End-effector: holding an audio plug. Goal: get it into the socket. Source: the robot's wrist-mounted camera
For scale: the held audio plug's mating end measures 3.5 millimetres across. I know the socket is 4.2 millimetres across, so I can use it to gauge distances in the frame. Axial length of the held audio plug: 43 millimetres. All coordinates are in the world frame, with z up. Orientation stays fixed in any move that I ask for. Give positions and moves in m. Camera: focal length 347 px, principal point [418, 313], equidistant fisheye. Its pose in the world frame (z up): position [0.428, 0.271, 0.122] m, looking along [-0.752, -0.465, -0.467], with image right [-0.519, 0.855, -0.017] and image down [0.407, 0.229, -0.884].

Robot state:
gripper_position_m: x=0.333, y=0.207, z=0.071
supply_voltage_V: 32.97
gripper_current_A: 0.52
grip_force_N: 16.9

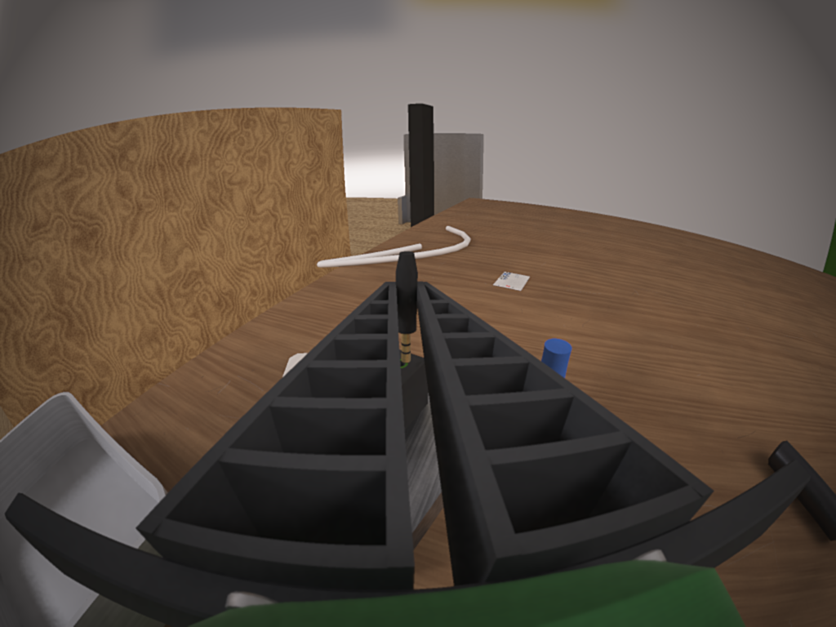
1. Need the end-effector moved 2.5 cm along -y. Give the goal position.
x=0.333, y=0.182, z=0.071
